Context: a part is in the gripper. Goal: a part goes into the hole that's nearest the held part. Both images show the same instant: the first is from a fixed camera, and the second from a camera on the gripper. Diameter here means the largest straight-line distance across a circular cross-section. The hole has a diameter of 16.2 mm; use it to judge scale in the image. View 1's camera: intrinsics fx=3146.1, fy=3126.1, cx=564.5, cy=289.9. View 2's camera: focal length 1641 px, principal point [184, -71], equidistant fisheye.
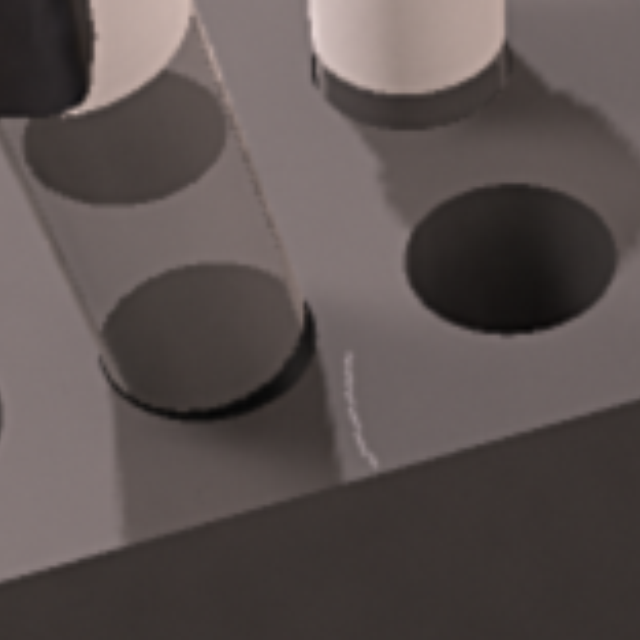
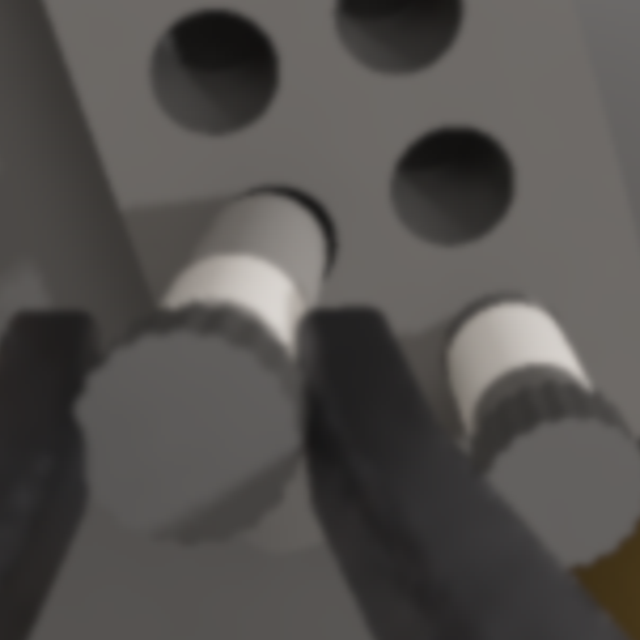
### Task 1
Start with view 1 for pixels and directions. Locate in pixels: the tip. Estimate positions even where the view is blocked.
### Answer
[204, 330]
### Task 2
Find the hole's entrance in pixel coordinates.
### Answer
[207, 340]
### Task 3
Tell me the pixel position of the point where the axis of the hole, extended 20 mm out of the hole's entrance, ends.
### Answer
[180, 145]
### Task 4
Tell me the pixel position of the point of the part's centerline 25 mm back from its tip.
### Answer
[115, 120]
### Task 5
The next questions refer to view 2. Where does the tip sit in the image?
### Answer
[264, 253]
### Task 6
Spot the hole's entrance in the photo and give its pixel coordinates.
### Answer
[274, 245]
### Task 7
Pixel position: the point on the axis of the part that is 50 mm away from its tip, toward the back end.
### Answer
[216, 367]
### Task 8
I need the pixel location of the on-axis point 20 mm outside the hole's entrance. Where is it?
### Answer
[282, 306]
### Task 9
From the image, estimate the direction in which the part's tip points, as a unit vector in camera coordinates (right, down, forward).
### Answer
[0.14, -0.03, 0.99]
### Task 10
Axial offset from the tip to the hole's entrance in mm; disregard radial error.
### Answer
2.4 mm
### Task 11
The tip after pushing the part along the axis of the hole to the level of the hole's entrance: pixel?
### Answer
[263, 246]
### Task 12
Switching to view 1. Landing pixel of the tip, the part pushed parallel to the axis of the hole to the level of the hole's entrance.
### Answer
[208, 353]
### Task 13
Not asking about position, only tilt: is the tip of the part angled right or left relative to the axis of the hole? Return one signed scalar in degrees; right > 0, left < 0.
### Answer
9
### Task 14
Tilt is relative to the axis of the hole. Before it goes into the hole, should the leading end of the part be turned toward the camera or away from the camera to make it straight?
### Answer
toward
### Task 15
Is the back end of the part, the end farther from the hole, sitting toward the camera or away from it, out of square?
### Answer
Toward the camera
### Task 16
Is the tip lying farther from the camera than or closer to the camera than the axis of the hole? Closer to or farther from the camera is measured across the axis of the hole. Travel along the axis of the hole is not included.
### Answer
Closer
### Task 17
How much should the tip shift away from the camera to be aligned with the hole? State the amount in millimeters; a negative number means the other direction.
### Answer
1.3
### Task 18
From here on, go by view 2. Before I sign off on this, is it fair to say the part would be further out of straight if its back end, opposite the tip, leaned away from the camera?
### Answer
No
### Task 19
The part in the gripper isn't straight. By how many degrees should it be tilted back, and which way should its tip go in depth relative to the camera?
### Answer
9°, tip toward the camera
